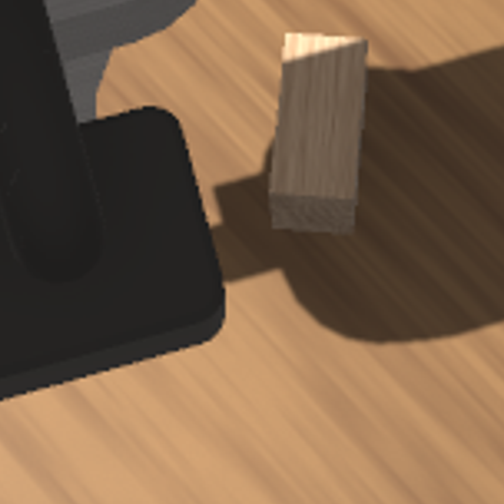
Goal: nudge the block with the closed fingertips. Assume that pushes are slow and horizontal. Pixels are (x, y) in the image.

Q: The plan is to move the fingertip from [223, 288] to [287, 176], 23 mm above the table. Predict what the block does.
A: It slides along with almost no turn.
